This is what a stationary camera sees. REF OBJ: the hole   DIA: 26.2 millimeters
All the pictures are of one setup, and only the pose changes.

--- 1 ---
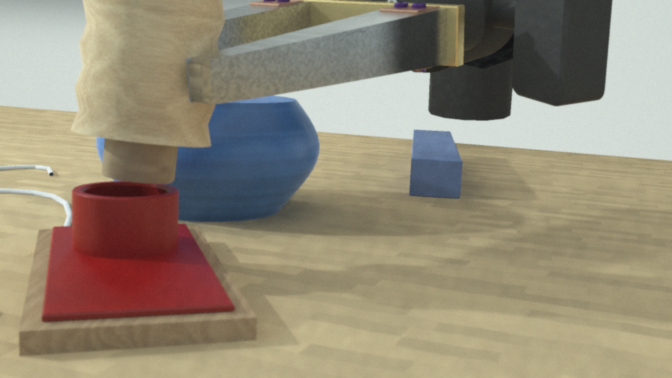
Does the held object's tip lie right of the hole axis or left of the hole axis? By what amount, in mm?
right, 4 mm
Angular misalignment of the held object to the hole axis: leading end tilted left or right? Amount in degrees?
left, 6°
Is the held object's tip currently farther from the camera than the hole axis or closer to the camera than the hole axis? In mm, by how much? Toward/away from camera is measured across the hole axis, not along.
farther, 1 mm
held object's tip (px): (138, 178)
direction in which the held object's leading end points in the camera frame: [-0.13, 0.99, 0.11]

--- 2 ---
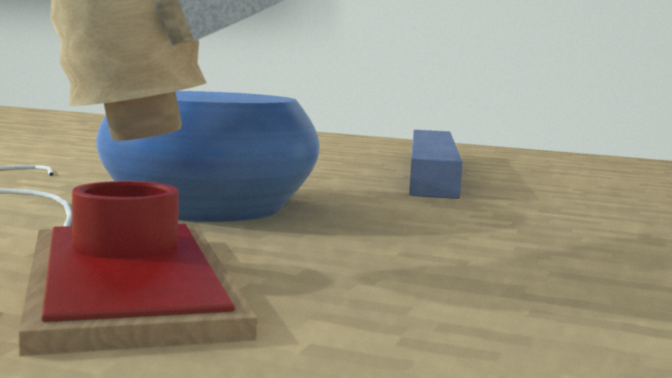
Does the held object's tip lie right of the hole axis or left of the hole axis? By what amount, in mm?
right, 7 mm
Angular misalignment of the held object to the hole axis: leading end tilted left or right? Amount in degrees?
right, 11°
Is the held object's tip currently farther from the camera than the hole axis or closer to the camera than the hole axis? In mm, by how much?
farther, 5 mm
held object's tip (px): (147, 133)
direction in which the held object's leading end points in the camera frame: [0.15, 0.97, 0.21]

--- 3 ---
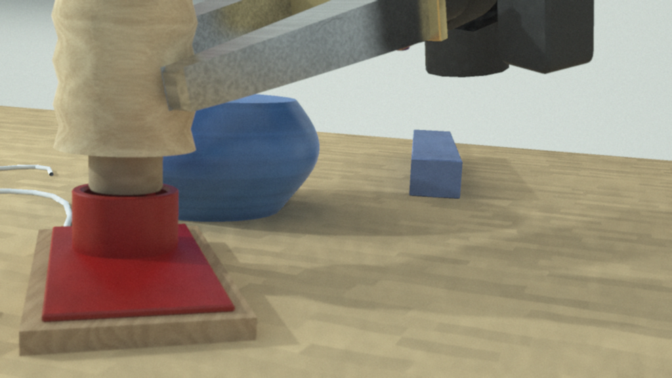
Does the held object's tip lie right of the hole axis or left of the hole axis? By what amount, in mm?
0 mm
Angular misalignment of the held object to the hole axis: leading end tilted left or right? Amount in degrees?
0°
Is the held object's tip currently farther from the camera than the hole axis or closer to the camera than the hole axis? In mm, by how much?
0 mm
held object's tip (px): (126, 188)
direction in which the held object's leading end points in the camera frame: [-0.04, 0.98, 0.17]

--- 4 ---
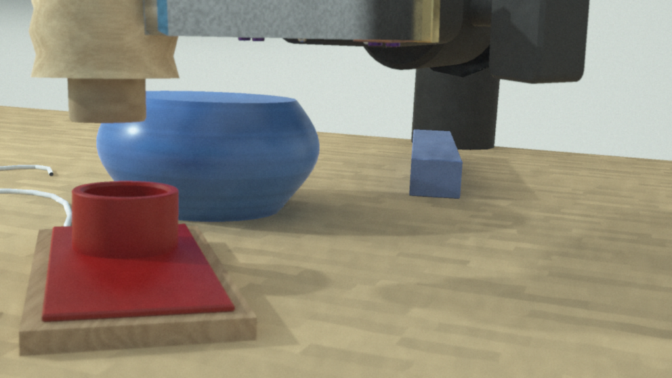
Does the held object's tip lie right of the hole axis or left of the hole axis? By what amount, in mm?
left, 5 mm
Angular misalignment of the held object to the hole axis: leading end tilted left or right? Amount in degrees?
right, 2°
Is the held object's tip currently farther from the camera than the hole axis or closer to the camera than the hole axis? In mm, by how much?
closer, 5 mm
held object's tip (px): (108, 120)
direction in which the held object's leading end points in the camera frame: [-0.01, 0.99, 0.15]

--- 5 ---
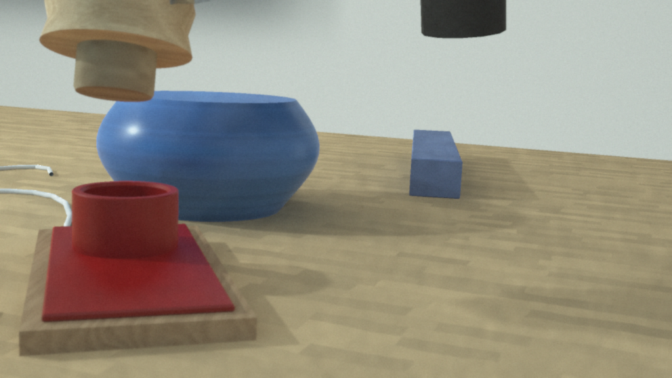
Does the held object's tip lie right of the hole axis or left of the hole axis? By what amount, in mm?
left, 4 mm
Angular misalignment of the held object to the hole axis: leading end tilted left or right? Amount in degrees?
left, 4°
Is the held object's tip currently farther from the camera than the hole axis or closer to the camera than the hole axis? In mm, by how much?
closer, 16 mm
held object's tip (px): (113, 94)
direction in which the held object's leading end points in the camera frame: [-0.06, 0.99, -0.09]

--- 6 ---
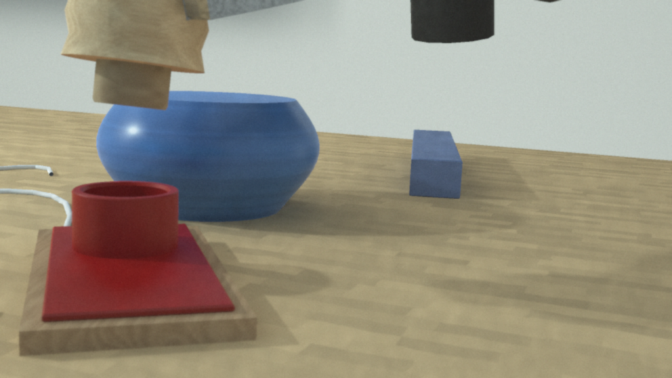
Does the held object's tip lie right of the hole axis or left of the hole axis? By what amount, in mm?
right, 1 mm
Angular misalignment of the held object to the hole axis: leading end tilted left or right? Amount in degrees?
left, 5°
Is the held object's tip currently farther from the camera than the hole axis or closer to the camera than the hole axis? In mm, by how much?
closer, 2 mm
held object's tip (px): (130, 106)
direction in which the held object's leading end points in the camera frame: [-0.12, 0.99, 0.07]

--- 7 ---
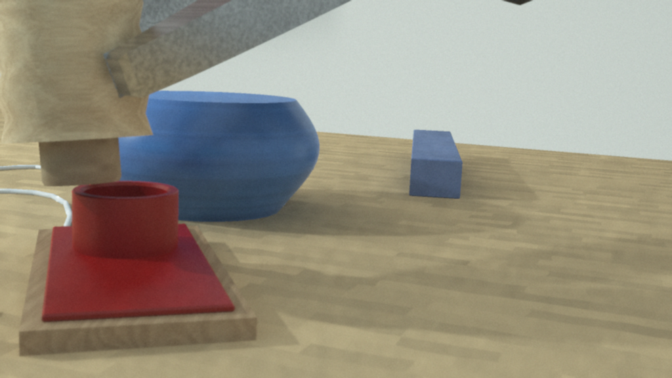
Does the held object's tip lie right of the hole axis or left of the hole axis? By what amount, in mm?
left, 13 mm
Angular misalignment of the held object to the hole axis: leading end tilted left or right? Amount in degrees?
right, 4°
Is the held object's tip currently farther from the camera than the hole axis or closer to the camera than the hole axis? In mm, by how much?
closer, 11 mm
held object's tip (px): (82, 182)
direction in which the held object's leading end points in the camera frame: [0.05, 0.99, 0.09]

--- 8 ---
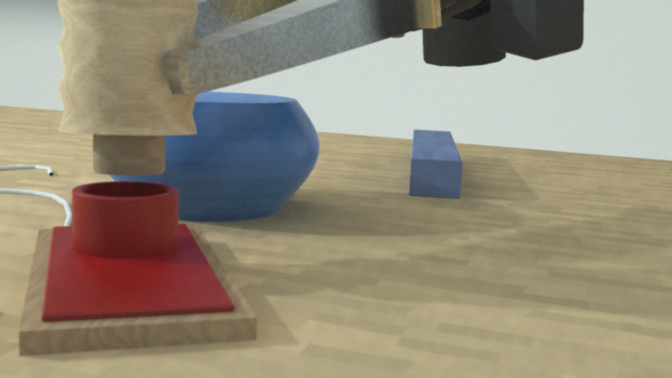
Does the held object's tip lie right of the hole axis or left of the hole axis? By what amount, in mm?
right, 1 mm
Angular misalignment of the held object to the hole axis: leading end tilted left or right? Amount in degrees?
0°
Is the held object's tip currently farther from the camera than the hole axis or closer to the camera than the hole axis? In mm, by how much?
farther, 7 mm
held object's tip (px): (129, 172)
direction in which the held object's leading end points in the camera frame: [-0.03, 0.99, 0.11]
